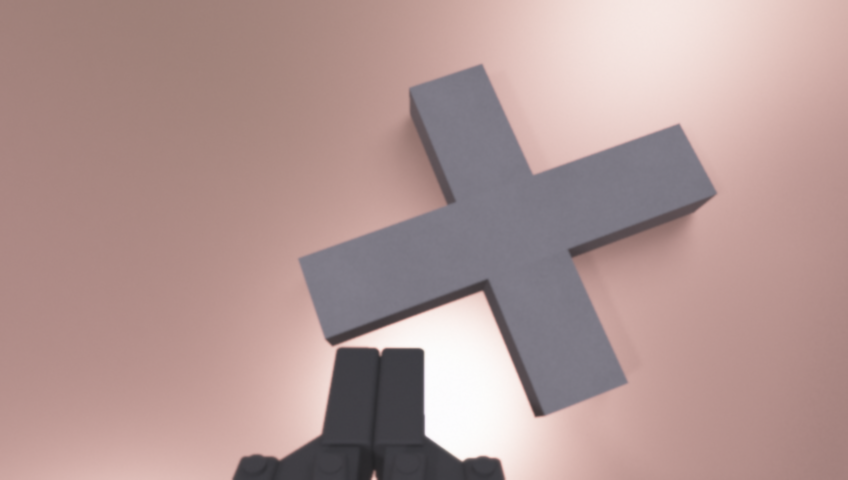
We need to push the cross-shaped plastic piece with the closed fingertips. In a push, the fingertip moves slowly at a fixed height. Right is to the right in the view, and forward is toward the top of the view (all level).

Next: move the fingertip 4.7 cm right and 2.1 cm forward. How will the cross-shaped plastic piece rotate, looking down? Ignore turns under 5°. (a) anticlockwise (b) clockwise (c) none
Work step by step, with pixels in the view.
The push goes from [381, 365] to [560, 283].
In the view, it goes mostly right.
The center of mass is at [507, 234].
The push's line passes below the center of mass.
Pushing right, below the center of mass, turns it counterclockwise.
Answer: a

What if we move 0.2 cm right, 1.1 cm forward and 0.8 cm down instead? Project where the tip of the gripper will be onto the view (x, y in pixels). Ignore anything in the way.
[390, 327]

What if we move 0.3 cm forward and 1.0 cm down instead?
[383, 355]
